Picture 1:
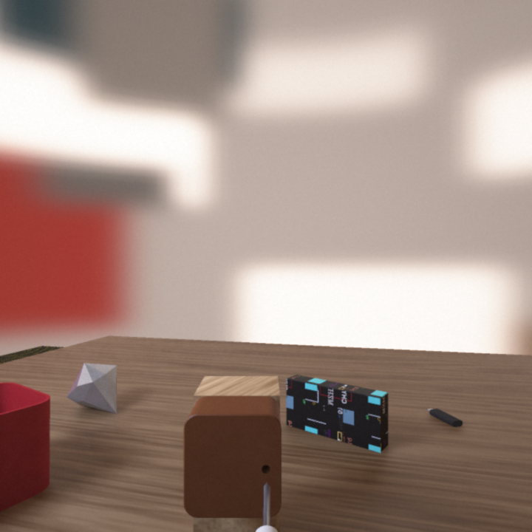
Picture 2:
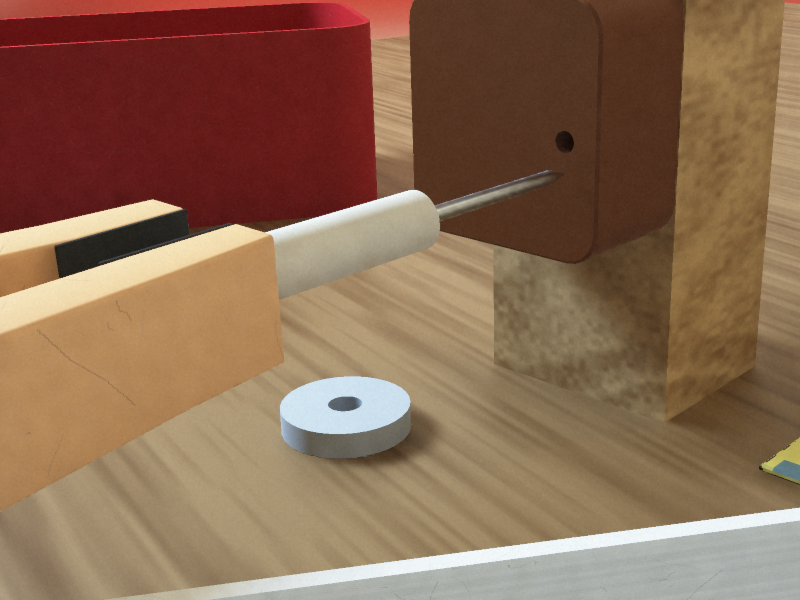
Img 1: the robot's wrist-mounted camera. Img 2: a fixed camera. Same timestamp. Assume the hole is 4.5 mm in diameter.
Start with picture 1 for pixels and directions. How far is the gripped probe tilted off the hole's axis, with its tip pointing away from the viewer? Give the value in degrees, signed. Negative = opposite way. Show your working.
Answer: If it were straight, the gripped probe would be seen about 29° from end-on
It's seen about 29° from end-on
Its tail end leans 29 - 29 = 0°
So: 0

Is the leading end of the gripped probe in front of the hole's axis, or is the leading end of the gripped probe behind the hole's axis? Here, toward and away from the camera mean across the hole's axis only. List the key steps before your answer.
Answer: Picture 1: tip at (267, 482), hole at (265, 469)
Picture 2: tip at (563, 173), hole at (564, 142)
Let g be the gap along the axis, d the offset away from picture 1's camera, and s the offset to the right in picture 1
s ≈ 0.6 mm
In picture 1 it looks 5.9 mm out along the axis: 0.46 g + 0.89 d = 5.9
In picture 2 it looks 5.9 mm across the axis (down is positive): 0.93 d + 0.36 s = 5.9
Solving: g = 1.0 mm, d = 6.1 mm
So: behind

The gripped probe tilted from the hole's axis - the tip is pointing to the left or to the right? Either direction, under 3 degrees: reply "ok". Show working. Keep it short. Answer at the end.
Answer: Tip at (267, 482)
30 mm back along its center line: (266, 520)
If it were straight, that would be at (267, 520)
The difference has a component of 0.4 px to the left
At about 2.3 px/mm, that's 0.4 / 2.3 = 0.2 mm
Its tail end leans asin(0.2 / 30) = 0° that way
So: ok

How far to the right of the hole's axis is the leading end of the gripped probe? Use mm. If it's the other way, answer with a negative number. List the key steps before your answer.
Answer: Tip at (267, 482), hole at (265, 469)
Gap along the axis ≈ 1.1 mm
Pushed straight in, it lands at (267, 481)
Its miss has a component of 1.1 px to the right
Scale that way ≈ 1.93 px/mm
Offset = 1.1 / 1.93 = 0.6 mm
So: 0.6
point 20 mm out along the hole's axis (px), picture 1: (265, 491)
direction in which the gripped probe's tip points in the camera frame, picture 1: [0.01, 0.02, 1.00]
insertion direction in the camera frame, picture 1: [0.00, 0.01, 1.00]
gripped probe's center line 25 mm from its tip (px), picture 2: (479, 199)
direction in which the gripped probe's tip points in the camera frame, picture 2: [0.71, -0.26, 0.66]
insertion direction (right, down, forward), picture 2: [0.70, -0.27, 0.66]
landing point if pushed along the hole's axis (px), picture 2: (566, 172)
